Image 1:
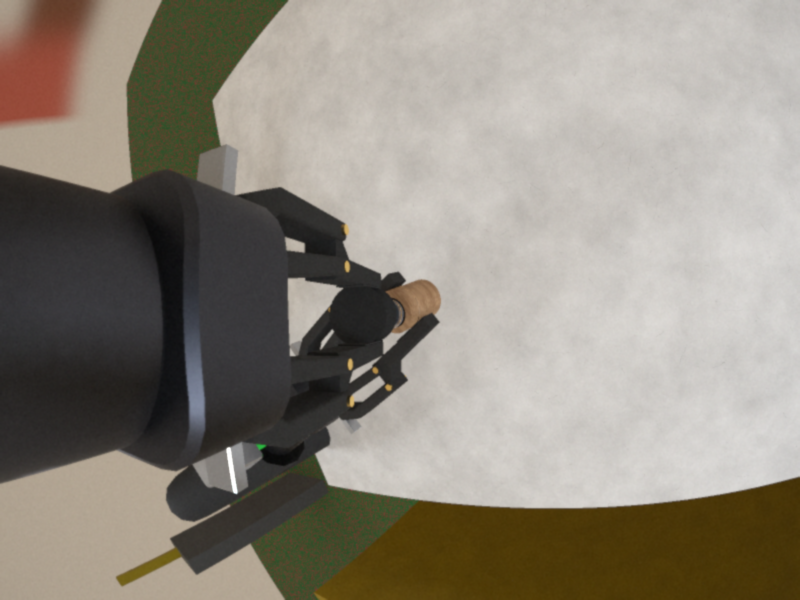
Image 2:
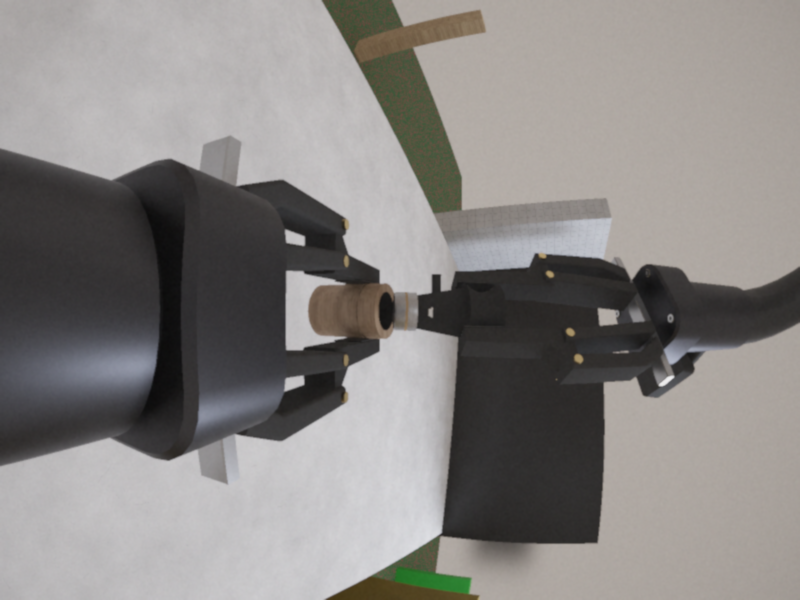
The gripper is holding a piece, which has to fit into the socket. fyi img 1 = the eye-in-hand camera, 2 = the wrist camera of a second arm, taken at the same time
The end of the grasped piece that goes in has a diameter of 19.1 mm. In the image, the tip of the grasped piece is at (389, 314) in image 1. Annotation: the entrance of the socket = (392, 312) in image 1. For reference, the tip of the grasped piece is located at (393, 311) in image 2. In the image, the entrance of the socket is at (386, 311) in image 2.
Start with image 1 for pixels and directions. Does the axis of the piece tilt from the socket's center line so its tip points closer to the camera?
No

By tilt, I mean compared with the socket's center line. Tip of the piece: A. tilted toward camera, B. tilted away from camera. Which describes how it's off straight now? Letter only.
B

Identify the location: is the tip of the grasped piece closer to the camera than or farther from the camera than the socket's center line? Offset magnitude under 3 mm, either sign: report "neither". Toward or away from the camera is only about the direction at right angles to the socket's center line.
neither

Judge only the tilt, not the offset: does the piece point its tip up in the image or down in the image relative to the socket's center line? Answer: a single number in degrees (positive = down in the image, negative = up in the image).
6.5

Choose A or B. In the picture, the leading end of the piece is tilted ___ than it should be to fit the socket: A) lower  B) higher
A

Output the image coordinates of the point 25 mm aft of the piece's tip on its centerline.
(375, 314)

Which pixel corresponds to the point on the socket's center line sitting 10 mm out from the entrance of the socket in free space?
(383, 316)

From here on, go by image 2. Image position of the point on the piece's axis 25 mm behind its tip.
(443, 312)

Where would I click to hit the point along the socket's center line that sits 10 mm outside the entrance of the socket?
(405, 311)

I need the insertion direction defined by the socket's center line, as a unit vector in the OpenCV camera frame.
[-0.92, 0.00, 0.38]

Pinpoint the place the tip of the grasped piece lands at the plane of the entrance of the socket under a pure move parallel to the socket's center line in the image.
(386, 311)

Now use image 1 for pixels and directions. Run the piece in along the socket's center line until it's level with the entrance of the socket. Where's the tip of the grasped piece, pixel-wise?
(392, 312)

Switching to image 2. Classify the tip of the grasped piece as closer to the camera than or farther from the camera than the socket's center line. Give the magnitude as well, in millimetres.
0.0 mm
